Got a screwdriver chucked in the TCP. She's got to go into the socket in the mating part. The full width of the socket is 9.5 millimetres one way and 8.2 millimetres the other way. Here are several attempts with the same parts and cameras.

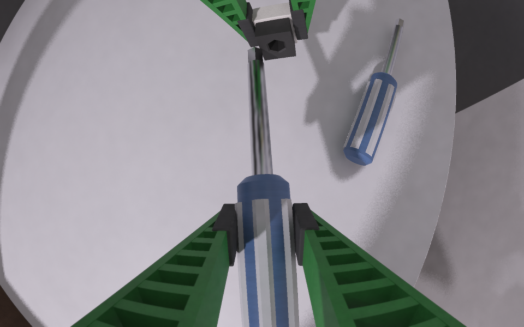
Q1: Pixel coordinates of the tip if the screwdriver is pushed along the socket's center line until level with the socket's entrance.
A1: [255, 51]

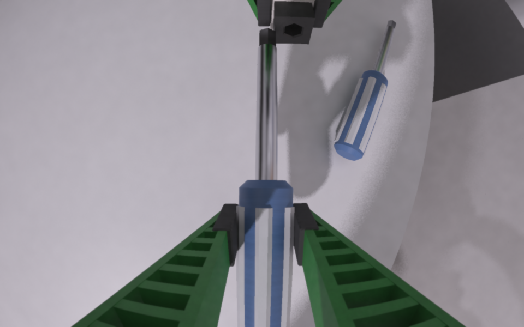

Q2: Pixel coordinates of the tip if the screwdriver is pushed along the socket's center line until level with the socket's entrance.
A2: [267, 31]

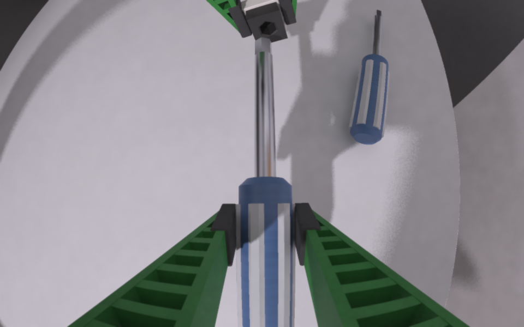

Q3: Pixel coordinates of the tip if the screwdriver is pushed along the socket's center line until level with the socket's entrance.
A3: [260, 30]

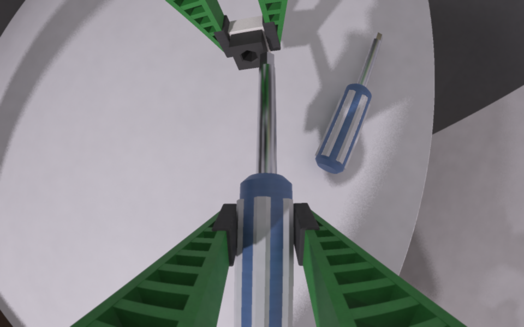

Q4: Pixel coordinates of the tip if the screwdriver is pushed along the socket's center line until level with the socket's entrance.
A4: [267, 55]

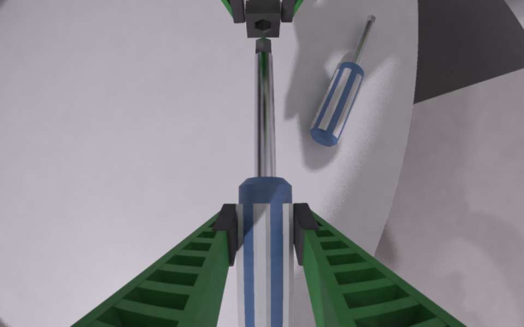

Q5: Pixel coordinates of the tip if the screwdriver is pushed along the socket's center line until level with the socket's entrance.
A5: [263, 26]

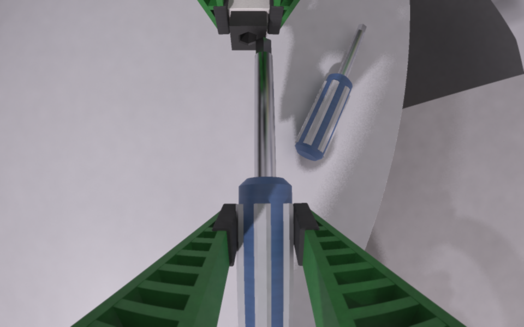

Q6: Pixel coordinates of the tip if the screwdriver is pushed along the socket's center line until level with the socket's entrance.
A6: [263, 39]

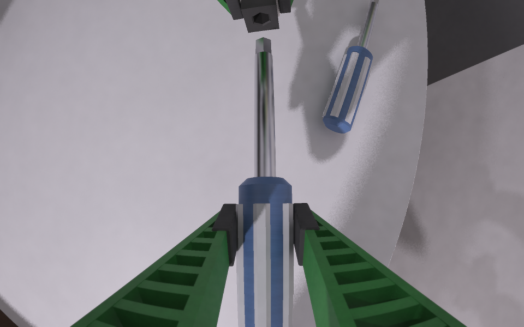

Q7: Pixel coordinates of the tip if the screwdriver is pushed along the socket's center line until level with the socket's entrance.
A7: [261, 21]
